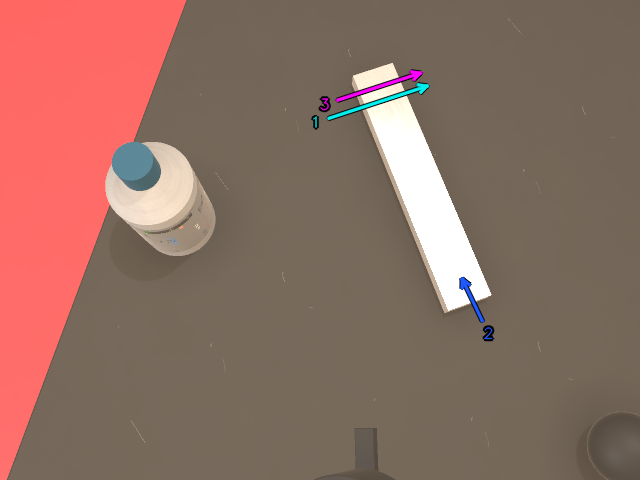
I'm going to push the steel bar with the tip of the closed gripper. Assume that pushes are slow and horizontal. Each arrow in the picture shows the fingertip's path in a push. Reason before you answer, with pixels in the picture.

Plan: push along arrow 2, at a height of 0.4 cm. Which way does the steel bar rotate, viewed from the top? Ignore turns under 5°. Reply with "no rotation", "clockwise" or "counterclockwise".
Center of mass: (417, 183)
Path: (482, 320) to (462, 279)
The line of the push goes through the center of mass.
That leaves almost no lever to turn it.
Answer: no rotation
